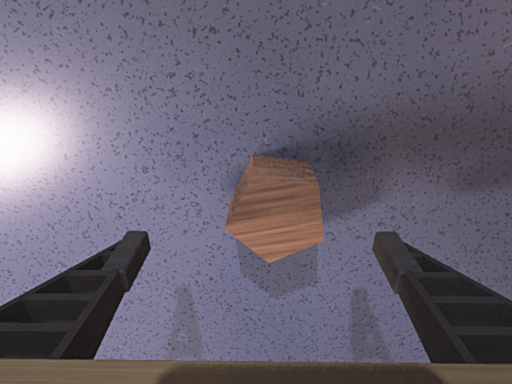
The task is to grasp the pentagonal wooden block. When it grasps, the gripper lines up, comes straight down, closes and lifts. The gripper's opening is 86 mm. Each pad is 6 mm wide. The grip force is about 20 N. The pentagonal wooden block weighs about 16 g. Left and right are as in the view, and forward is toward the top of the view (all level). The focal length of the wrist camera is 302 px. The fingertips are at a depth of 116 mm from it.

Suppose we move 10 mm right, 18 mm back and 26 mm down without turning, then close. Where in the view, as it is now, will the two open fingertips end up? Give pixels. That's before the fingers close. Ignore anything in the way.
(192, 236) and (368, 237)

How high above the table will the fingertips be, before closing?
5 mm

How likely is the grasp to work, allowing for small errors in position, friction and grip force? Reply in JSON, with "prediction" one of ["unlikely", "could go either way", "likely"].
{"prediction": "unlikely"}

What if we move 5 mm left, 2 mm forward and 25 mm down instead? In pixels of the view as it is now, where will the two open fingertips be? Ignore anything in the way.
(156, 203) and (345, 204)

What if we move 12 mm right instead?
(180, 240) and (404, 241)

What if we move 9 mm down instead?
(156, 227) and (366, 227)

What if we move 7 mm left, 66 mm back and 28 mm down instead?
(171, 304) and (323, 306)

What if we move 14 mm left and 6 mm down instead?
(119, 230) and (332, 231)

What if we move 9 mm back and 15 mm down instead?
(164, 236) and (358, 236)
